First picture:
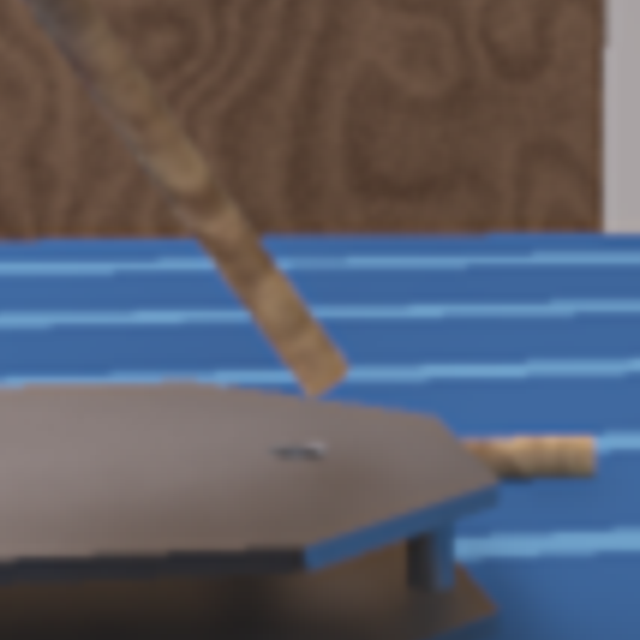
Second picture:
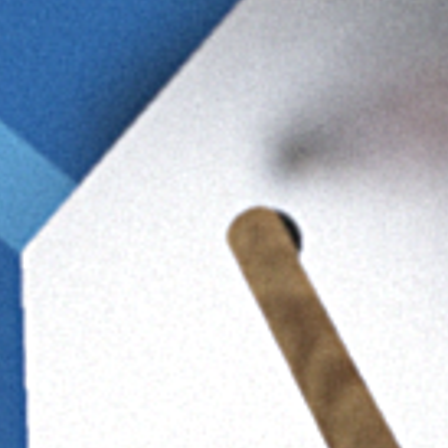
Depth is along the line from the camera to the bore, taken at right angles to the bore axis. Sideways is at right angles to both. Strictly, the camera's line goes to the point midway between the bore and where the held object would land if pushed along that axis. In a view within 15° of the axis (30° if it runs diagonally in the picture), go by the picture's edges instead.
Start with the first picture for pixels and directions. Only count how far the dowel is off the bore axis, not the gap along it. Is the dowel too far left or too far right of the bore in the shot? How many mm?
Right, 3.0 mm
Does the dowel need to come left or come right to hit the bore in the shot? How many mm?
Left, 3.0 mm
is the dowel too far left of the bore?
no
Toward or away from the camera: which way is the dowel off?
Toward the camera
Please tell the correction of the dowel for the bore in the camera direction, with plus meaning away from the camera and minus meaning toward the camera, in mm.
+1.8 mm
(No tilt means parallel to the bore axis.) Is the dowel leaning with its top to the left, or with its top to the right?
Top to the left
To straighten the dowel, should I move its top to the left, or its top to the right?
Top to the right
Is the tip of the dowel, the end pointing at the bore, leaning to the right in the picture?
Yes
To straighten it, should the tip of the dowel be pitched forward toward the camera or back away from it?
The tip should be pitched forward toward the camera.
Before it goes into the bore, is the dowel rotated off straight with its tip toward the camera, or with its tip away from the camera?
It's rotated with its tip away from the camera.
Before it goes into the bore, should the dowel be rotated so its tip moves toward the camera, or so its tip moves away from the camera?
It should be rotated so its tip moves toward the camera.
